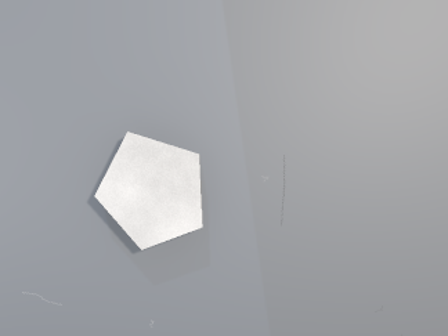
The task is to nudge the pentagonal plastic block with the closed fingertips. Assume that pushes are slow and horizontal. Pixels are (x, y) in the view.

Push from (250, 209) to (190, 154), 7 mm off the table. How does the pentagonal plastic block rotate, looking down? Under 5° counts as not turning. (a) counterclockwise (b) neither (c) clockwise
a
